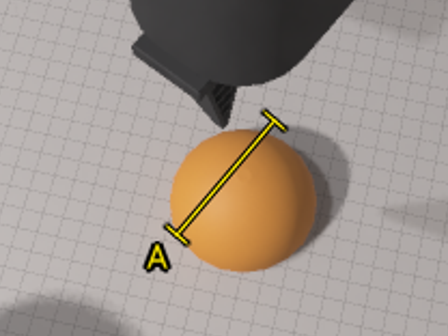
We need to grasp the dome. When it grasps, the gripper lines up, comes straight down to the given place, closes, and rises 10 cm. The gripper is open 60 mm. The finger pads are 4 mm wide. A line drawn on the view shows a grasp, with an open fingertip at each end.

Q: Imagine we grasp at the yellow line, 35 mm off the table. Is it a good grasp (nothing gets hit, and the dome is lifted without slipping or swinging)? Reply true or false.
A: false
